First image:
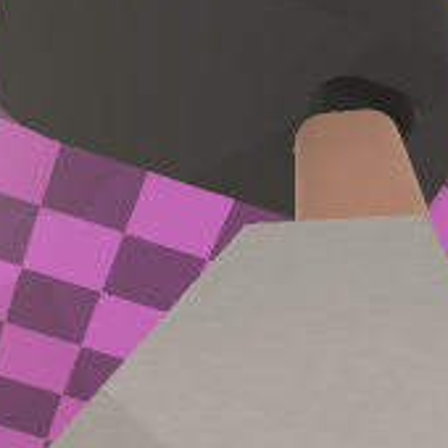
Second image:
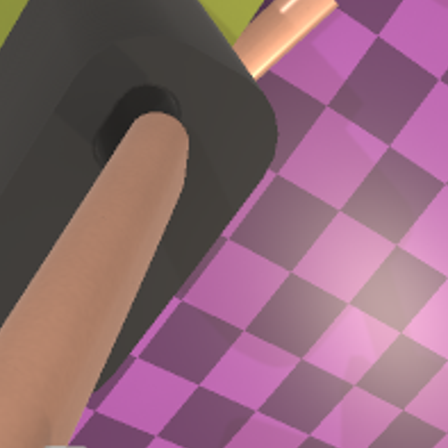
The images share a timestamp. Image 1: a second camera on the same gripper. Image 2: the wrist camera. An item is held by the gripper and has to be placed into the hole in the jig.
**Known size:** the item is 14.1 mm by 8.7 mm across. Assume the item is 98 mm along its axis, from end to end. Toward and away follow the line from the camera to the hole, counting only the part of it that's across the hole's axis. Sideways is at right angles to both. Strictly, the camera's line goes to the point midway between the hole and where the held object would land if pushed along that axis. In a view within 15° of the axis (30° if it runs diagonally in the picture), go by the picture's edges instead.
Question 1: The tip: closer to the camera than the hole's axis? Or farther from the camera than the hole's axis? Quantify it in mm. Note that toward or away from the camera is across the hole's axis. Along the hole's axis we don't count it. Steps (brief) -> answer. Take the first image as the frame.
The first image: tip at [347, 143], hole at [366, 112]
The second image: tip at [156, 159], hole at [136, 130]
Let g be the gap along the axis, d the offset away from the first image's camera, and s the offset to the right in the first image
s ≈ -2.6 mm
In the first image it looks 4.1 mm out along the axis: 0.56 g + 0.83 d + 0.01 s = 4.1
In the second image it looks 1.1 mm across the axis (right is positive): 0.88 d + 0.47 s = 1.1
Solving: g = 3.5 mm, d = 2.6 mm
=> 2.6 mm farther
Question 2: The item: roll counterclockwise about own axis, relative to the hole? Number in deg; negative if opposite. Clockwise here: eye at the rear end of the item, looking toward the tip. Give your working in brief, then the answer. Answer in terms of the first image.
Across its tip, its midline runs from [295, 148] to [399, 138]
Matched to the hole, that would run from [298, 124] to [395, 162]
So it's rolled about 27° counterclockwise
=> 27
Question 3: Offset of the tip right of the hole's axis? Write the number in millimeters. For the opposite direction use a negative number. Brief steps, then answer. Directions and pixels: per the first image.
Tip at [347, 143], hole at [366, 112]
Gap along the axis ≈ 3.5 mm
Pushed straight in, it lands at [347, 128]
Its miss has a component of 19.1 px left
Scale that way ≈ 7.43 px/mm
Offset = 19.1 / 7.43 = 2.6 mm
=> -2.6
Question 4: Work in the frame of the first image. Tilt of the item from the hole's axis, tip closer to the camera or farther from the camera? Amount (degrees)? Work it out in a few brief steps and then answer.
Tip at [347, 143]
20 mm back along its center line: [355, 185]
If it were straight, that would be at [347, 241]
The difference has a component of 48.4 px closer to the camera
At about 6.56 px/mm, that's 48.4 / 6.56 = 7.4 mm
Its rear end leans asin(7.4 / 20) = 22° that way, so its tip points farther from the camera
=> 22° farther
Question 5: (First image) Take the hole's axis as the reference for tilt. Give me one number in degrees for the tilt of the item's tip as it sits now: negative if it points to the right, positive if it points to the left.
+3°
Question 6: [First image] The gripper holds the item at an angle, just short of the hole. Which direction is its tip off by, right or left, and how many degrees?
Left, 3 degrees
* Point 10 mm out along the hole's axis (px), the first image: [367, 156]
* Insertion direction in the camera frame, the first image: [0.00, -0.61, 0.79]
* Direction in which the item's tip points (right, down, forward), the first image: [-0.05, -0.27, 0.96]
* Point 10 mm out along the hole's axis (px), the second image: [149, 162]
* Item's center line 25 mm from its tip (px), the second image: [118, 230]
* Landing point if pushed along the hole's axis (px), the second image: [151, 148]
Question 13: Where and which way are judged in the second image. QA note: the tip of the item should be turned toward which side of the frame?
Left
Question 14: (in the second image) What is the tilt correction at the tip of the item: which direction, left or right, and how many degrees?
Left, 17°
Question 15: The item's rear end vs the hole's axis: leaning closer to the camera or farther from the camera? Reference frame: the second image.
Closer
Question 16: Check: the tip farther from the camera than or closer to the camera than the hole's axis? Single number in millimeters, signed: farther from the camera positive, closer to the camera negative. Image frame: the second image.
3.5
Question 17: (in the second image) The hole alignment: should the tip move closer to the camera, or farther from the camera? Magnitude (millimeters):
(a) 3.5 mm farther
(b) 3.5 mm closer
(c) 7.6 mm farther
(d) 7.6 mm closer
b
